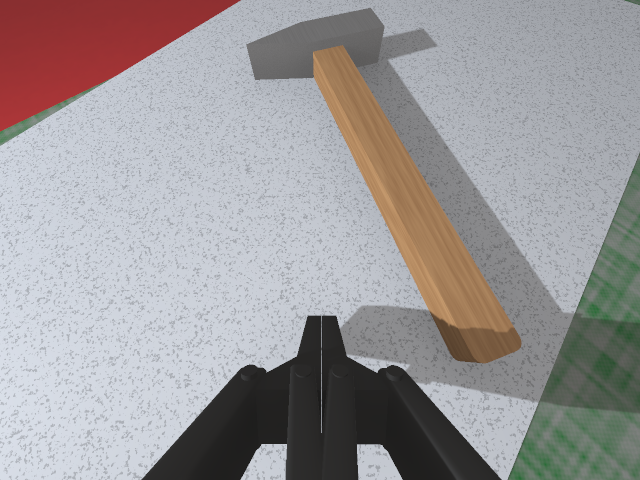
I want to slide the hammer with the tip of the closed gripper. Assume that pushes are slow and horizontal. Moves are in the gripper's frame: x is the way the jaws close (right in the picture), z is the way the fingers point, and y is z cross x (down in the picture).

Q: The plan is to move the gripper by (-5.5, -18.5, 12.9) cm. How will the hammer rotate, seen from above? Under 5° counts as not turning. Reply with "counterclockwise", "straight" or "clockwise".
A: clockwise
